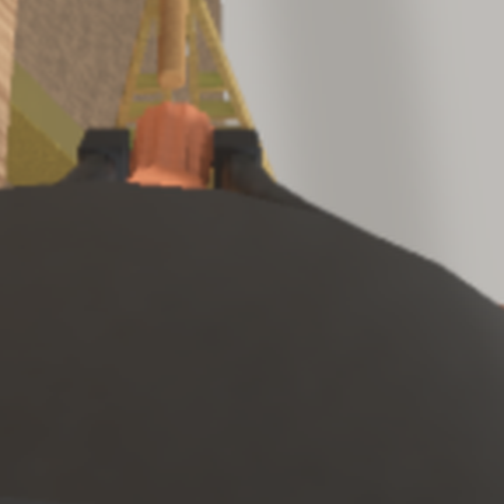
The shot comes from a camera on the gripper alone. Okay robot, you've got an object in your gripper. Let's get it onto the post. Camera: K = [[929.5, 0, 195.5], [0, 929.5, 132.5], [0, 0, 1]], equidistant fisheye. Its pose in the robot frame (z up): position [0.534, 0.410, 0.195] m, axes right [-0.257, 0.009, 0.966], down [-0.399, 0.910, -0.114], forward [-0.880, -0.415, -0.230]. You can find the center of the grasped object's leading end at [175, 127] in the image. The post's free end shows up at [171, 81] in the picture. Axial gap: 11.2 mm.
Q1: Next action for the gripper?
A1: Swing the object's rear end 5° right, pivoting on its leading end. Shift the object 1.1 mm left and 1.5 mm toward the camera. Then slide it straight on.

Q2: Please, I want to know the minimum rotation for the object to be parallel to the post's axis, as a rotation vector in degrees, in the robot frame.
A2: [5, -1, 2]

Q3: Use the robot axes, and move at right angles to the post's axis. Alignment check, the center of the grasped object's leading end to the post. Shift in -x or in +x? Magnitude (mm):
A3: +x, 1.7 mm

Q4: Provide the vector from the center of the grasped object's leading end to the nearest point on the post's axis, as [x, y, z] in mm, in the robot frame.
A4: [1.7, -0.4, -0.7]

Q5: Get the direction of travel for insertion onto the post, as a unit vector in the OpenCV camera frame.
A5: [0.00, -0.76, 0.64]

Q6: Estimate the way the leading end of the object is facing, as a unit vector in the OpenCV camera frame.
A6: [0.09, -0.76, 0.64]

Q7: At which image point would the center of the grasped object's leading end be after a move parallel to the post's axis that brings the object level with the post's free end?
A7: [176, 86]

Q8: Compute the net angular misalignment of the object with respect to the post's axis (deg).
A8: 5°
